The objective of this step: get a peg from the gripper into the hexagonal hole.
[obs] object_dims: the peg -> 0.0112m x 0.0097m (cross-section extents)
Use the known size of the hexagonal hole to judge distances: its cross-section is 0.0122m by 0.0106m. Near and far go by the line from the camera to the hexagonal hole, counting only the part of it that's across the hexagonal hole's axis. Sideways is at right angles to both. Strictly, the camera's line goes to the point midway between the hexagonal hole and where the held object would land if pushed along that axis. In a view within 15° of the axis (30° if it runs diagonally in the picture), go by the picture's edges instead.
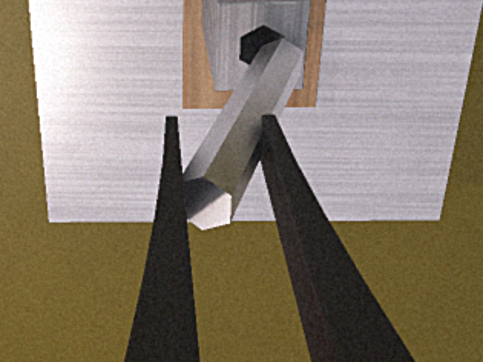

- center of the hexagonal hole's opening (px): (261, 48)
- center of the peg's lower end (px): (281, 59)
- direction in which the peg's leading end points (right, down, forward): [0.41, -0.43, 0.81]
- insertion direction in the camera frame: [0.05, -0.44, 0.89]
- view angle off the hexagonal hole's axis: 25 deg
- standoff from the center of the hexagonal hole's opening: 2.9 mm
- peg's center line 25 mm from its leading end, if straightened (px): (302, 108)
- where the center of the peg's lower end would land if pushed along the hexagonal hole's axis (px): (279, 54)
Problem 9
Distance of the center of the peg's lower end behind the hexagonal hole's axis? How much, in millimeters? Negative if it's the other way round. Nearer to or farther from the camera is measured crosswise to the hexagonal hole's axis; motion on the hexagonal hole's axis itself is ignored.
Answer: 3.3
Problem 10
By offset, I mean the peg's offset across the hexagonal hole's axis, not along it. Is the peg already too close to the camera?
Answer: No
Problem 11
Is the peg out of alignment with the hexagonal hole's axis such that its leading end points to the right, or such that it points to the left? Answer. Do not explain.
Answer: right
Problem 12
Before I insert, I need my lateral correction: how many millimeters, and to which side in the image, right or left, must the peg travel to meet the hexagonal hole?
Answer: 3.3 mm, left
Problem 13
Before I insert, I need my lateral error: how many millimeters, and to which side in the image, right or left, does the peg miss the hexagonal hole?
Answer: 3.3 mm, right
